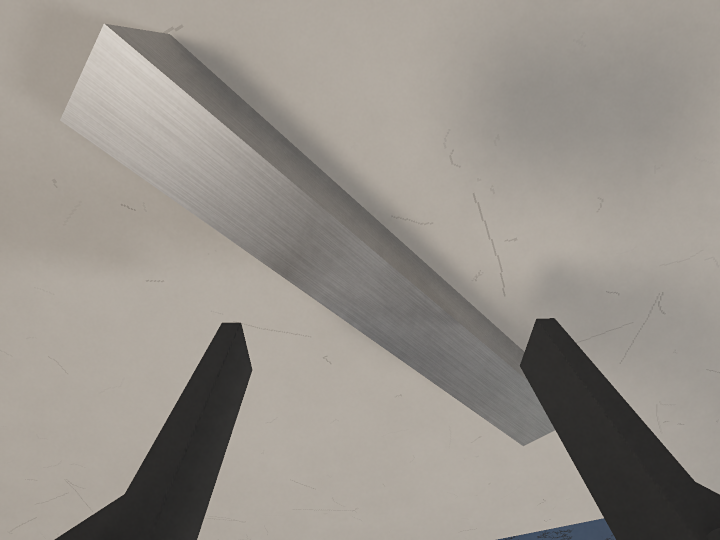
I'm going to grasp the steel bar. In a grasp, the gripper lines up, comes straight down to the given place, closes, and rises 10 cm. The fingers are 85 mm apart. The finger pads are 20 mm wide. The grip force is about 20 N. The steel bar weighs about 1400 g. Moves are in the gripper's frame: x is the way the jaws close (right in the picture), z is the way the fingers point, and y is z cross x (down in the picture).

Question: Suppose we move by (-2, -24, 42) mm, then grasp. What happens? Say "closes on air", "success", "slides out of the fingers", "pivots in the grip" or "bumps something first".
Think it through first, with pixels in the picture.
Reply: Open fingertips: (261, 217) and (490, 215)
Their height above the table: 8 mm
Way in: a finger hits the steel bar at (238, 218).
Answer: bumps something first

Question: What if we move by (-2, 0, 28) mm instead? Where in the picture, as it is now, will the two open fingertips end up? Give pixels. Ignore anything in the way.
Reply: (261, 293) and (488, 290)

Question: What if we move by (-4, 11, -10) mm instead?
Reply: (231, 398) and (519, 393)

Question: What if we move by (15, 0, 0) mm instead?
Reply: (295, 347) and (574, 343)

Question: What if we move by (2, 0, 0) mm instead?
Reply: (254, 347) and (534, 343)

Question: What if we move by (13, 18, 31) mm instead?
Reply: (307, 324) and (513, 321)

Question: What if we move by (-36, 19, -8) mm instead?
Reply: (132, 414) and (408, 409)

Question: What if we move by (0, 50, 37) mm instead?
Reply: (286, 368) and (465, 366)

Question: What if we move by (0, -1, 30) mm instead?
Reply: (267, 288) and (493, 286)
